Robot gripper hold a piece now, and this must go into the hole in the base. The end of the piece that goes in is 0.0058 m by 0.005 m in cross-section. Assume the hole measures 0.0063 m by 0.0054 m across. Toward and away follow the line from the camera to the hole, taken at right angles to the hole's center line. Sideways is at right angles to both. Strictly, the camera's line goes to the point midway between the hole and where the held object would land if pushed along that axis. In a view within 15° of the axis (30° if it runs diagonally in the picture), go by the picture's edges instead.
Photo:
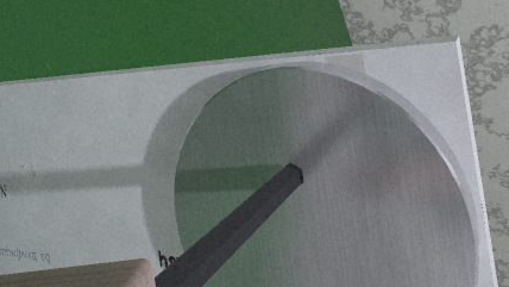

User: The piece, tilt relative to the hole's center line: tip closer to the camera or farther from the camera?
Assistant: farther

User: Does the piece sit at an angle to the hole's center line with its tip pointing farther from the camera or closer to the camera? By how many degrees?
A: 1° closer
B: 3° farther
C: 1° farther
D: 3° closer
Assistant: B
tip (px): [290, 177]
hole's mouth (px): [292, 175]
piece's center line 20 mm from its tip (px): [254, 210]
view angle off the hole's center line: 31°
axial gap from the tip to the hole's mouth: 1.3 mm
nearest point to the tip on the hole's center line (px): [290, 177]
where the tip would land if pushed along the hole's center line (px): [292, 175]
